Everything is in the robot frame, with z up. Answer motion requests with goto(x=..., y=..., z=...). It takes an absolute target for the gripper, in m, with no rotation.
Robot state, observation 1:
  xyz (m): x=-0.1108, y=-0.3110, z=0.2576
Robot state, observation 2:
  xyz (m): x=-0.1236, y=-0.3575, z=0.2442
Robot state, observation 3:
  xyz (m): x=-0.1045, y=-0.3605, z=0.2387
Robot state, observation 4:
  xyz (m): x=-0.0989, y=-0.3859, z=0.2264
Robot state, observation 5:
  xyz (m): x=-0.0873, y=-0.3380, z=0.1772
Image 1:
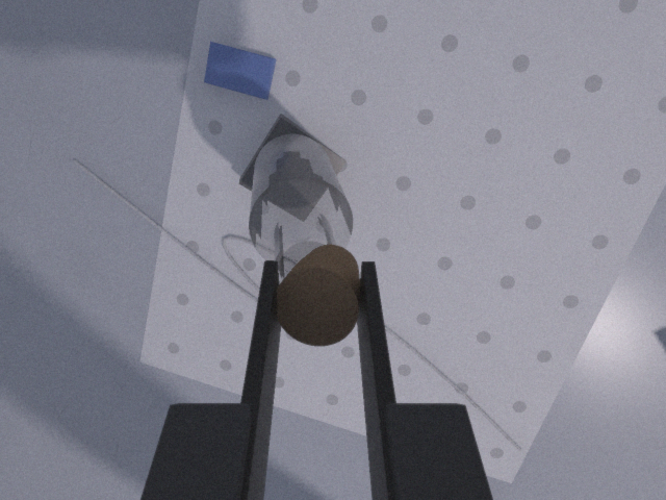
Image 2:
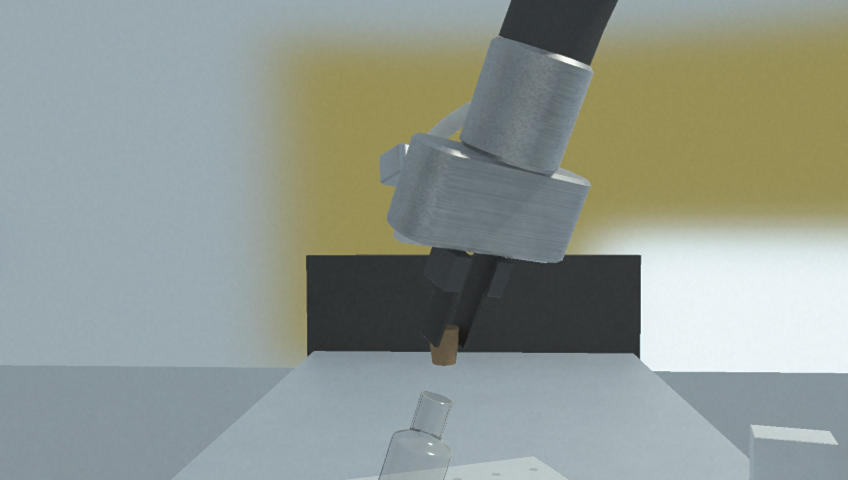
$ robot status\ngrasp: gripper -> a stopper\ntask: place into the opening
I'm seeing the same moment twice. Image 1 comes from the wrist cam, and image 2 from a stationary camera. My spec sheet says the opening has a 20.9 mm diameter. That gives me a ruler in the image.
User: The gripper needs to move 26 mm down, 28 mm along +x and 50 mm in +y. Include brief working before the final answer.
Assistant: Now at x=-0.0873, y=-0.3380, z=0.1772
Move by x=0.0280, y=0.0500, z=-0.0260
x: -0.0873 + 0.0280 = -0.0593
y: -0.3380 + 0.0500 = -0.2880
z: 0.1772 - 0.0260 = 0.1512
So: goto(x=-0.0593, y=-0.2880, z=0.1512)
